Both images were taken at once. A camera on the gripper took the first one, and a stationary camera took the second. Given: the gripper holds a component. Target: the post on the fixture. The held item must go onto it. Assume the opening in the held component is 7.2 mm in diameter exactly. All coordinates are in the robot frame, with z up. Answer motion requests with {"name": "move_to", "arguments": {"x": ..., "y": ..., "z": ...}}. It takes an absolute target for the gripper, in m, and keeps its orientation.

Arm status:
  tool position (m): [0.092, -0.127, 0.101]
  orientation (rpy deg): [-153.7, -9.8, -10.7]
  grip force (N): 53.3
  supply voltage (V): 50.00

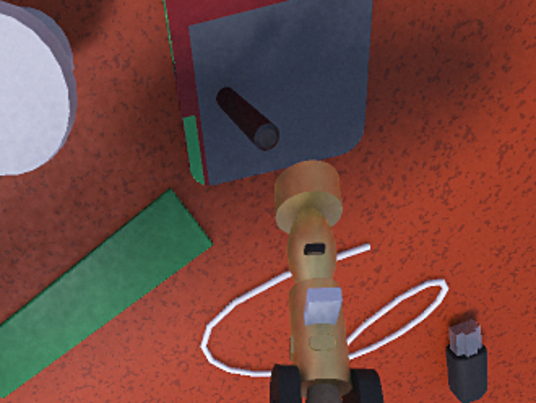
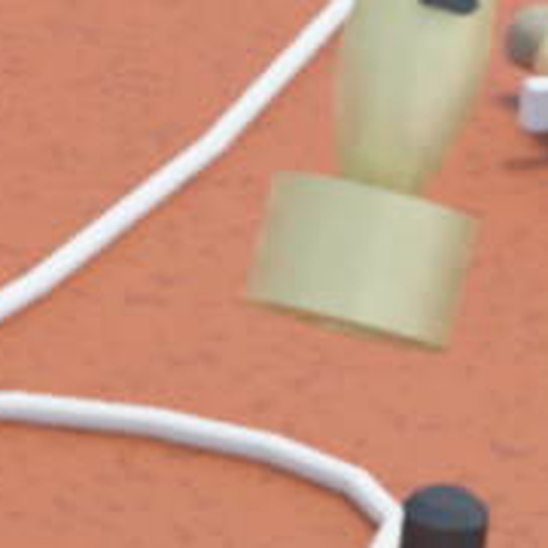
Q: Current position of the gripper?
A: [0.092, -0.127, 0.101]
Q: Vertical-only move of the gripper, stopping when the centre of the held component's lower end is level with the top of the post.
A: {"name": "move_to", "arguments": {"x": 0.092, "y": -0.127, "z": 0.092}}
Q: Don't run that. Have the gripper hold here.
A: {"name": "move_to", "arguments": {"x": 0.092, "y": -0.127, "z": 0.101}}
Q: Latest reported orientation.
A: [-153.7, -9.8, -10.7]
